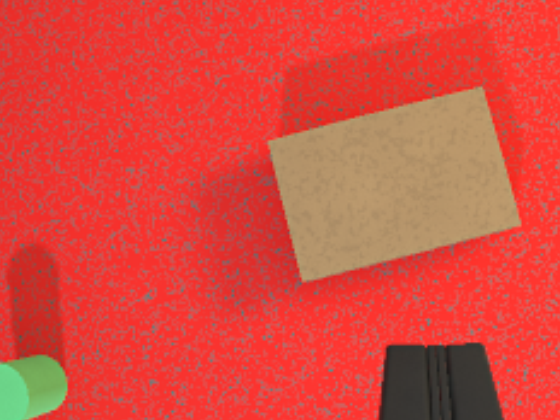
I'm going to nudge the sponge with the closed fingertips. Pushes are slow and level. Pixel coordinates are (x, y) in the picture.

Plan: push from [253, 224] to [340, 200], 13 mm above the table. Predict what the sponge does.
It slides along with almost no turn.
